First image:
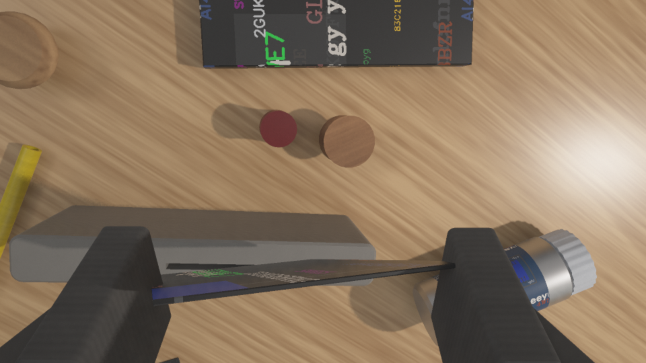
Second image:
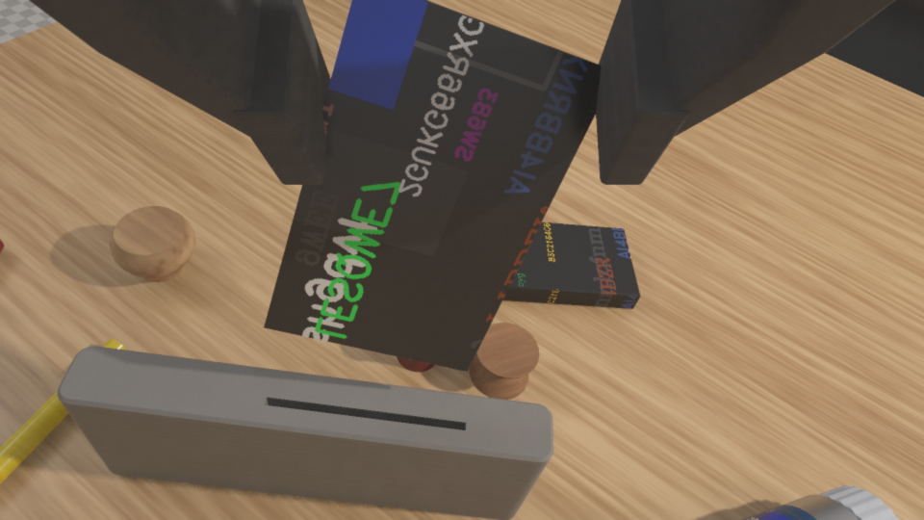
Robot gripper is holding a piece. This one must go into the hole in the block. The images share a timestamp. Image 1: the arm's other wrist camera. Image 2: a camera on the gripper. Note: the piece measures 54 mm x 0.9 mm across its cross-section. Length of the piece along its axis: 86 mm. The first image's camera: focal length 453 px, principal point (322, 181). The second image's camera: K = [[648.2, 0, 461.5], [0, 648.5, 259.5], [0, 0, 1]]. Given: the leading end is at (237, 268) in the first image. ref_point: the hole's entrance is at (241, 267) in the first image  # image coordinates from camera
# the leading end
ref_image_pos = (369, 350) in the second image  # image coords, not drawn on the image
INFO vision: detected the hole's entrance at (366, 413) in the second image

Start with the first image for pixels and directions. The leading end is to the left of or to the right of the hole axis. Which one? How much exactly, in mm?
1.5 mm left
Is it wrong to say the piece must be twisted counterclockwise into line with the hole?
Yes
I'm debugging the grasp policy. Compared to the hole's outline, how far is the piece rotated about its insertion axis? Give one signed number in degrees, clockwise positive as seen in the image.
-4.6°
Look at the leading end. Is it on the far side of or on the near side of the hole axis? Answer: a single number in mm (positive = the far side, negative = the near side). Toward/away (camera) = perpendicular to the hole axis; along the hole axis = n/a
-7.4
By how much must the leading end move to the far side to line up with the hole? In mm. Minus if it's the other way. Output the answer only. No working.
7.4
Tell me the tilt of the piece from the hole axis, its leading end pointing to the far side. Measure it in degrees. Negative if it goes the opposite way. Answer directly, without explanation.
19.4
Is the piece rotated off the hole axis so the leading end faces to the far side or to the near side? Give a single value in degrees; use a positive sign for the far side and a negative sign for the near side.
19.4
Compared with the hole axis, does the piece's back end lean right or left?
Right
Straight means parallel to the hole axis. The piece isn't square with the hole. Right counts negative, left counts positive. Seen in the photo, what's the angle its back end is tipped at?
-10.6°
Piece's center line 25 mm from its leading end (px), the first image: (252, 270)
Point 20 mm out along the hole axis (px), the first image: (239, 287)
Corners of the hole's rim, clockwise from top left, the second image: (266, 397), (466, 422), (465, 430), (264, 405)
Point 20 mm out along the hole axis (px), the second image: (369, 378)
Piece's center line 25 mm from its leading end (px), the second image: (399, 274)
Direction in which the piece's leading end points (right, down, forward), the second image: [-0.35, 0.80, 0.49]
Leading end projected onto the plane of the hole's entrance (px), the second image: (367, 389)
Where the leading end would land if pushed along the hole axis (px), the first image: (239, 248)
